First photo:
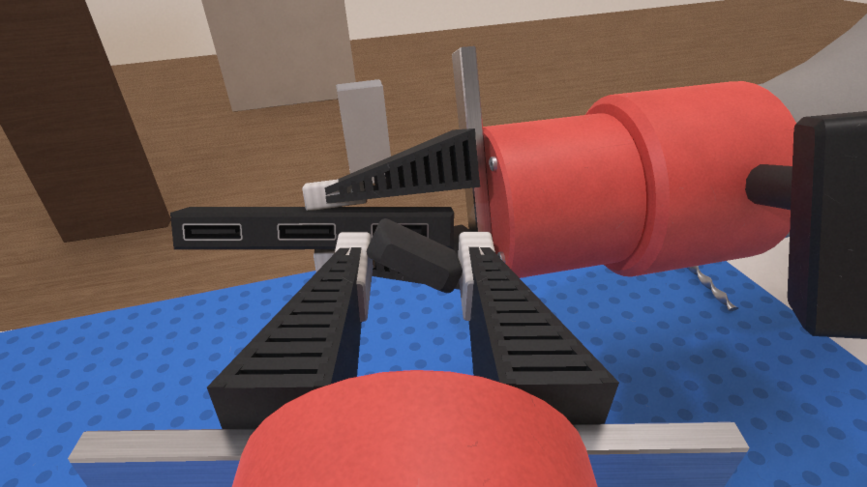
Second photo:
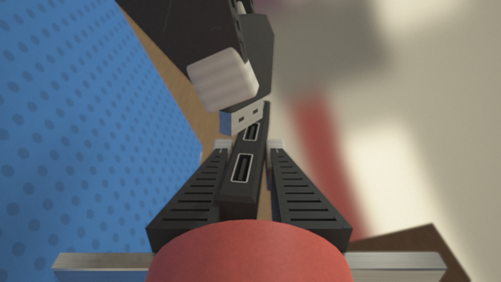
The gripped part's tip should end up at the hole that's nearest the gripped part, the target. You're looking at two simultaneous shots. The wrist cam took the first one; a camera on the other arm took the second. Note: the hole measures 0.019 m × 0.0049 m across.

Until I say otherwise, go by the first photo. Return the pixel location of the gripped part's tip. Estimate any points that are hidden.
(414, 241)
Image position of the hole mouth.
(400, 231)
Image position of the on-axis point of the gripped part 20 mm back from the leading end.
(414, 255)
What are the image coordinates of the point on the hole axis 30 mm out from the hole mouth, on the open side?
(397, 250)
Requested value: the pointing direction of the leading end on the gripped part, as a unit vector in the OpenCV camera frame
[-0.03, -0.19, 0.98]
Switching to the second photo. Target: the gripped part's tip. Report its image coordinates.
(242, 125)
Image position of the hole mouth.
(242, 166)
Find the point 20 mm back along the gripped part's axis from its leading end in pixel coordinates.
(243, 63)
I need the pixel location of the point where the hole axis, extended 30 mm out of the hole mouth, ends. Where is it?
(243, 88)
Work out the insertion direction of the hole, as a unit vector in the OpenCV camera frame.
[-0.02, 0.90, 0.44]
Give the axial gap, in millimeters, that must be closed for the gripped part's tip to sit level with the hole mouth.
19.2 mm
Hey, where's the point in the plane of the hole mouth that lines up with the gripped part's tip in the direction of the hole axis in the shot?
(242, 174)
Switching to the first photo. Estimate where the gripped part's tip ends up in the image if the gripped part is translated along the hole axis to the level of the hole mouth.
(414, 230)
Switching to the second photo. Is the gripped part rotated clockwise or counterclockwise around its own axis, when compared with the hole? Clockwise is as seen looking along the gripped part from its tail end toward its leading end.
Clockwise
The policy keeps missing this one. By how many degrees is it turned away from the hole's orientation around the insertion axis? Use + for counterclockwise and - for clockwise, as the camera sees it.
-25.8°
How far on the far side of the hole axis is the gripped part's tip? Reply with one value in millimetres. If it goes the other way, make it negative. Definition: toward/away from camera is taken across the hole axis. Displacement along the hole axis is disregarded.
-5.2
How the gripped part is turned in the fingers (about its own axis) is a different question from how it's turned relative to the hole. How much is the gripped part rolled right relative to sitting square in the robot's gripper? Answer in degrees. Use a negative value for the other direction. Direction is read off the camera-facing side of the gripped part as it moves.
-25.8
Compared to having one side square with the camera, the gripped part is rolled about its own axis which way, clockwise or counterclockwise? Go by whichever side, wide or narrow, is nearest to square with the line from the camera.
Clockwise
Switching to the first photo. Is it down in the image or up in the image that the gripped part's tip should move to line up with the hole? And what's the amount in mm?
0.4 mm down
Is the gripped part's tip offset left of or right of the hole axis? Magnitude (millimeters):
5.1 mm right
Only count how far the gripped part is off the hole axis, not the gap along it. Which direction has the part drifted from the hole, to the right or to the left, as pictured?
It has drifted to the right.
